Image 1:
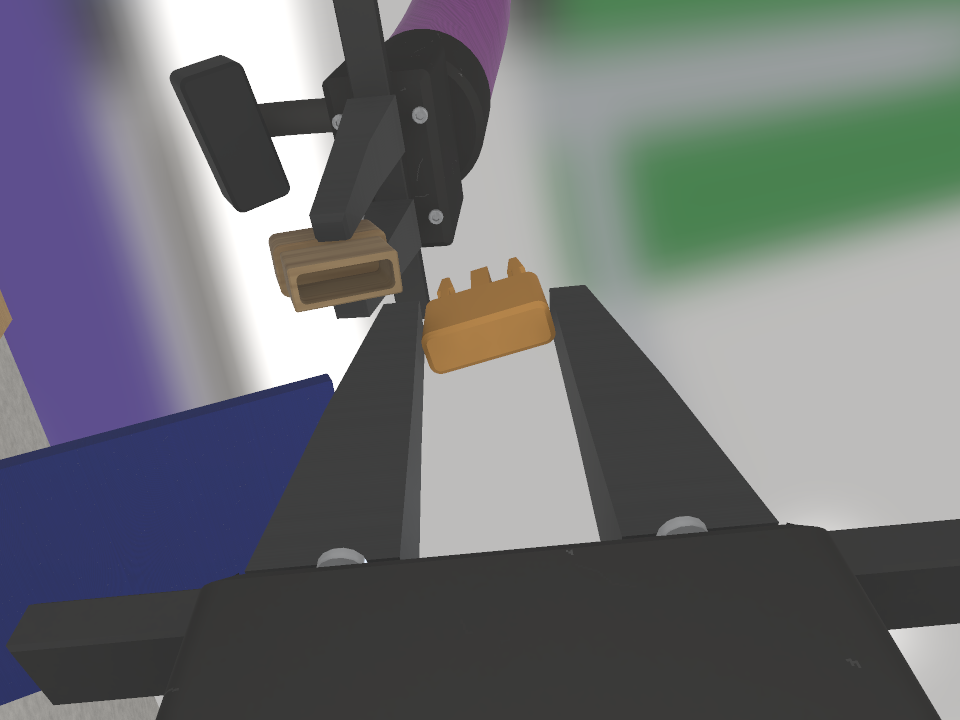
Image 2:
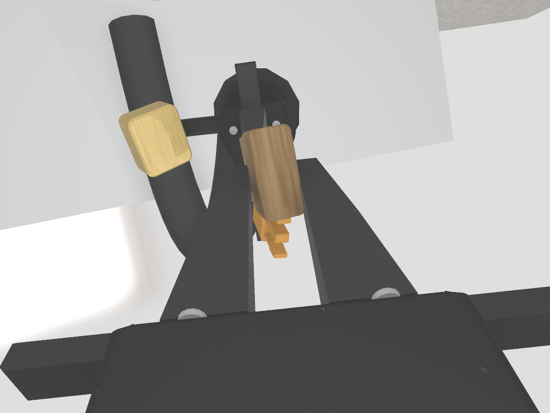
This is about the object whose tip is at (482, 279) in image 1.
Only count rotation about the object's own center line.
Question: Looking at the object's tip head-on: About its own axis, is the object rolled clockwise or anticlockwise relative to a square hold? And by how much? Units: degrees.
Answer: clockwise, 12 degrees
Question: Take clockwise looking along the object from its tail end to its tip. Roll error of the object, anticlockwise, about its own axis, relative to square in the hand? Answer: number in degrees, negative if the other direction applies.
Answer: +12
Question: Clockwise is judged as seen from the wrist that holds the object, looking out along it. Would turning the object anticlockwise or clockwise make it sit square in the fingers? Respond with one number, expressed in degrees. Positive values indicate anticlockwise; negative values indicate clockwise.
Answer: -12
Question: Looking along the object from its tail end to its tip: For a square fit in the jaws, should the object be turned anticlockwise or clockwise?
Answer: clockwise
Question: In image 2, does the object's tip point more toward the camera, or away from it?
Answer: toward
